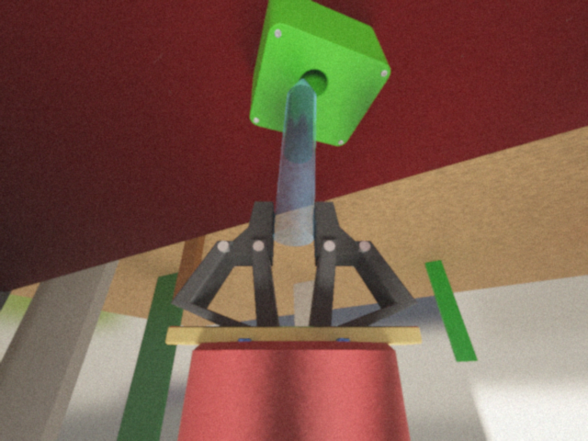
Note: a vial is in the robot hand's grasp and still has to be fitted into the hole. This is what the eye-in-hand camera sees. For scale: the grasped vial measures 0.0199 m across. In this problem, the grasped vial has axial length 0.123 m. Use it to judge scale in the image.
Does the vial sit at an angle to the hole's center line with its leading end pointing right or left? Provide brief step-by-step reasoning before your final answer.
Leading end at [302, 82]
50 mm back along its center line: [299, 131]
If it were straight, that would be at [306, 128]
The difference has a component of 7.9 px left
At about 1.63 px/mm, that's 7.9 / 1.63 = 4.8 mm
Its rear end leans asin(4.8 / 50) = 6° that way, so its leading end points right
Answer: right
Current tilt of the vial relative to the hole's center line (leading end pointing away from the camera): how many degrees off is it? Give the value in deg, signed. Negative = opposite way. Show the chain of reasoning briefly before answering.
If it were straight, the vial would be seen about 30° from end-on
It's seen about 33° from end-on
Its rear end leans 33 - 30 = 3° away from the camera, so its leading end points towards the camera
Answer: -3
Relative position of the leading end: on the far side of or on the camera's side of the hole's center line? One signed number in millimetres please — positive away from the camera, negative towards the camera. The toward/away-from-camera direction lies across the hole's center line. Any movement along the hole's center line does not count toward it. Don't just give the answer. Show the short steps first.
Leading end at [302, 82], hole at [313, 84]
Gap along the axis ≈ 0.4 mm
Pushed straight in, it lands at [302, 81]
Its miss has a component of 4.8 px towards the camera
Scale that way ≈ 1.35 px/mm
Offset = 4.8 / 1.35 = 3.6 mm
Answer: -3.6
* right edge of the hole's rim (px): [327, 82]
